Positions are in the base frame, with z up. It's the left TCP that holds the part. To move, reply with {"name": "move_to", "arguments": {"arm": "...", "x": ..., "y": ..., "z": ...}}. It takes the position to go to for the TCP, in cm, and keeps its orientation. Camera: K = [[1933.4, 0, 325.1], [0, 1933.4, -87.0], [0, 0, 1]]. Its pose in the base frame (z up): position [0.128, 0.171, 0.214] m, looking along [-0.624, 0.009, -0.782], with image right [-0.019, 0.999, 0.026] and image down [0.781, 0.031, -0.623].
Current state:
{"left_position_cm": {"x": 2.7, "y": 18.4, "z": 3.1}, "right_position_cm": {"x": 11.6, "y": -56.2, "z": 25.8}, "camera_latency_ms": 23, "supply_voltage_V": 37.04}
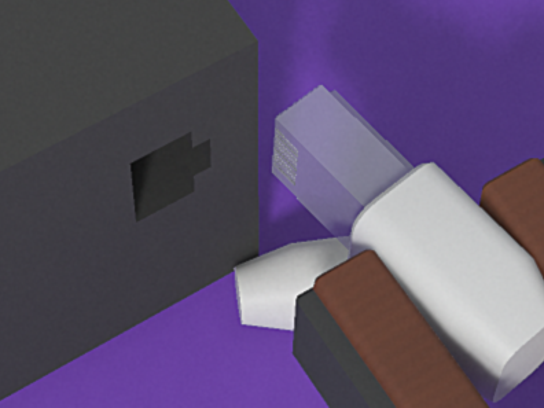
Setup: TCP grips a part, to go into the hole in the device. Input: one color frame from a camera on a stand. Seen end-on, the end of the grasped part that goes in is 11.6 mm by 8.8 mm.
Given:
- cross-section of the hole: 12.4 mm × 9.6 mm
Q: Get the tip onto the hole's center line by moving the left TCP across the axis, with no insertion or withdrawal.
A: {"name": "move_to", "arguments": {"arm": "left", "x": 3.6, "y": 17.1, "z": 3.3}}
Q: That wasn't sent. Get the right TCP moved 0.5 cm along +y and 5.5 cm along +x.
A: {"name": "move_to", "arguments": {"arm": "right", "x": 17.1, "y": -55.7, "z": 25.8}}
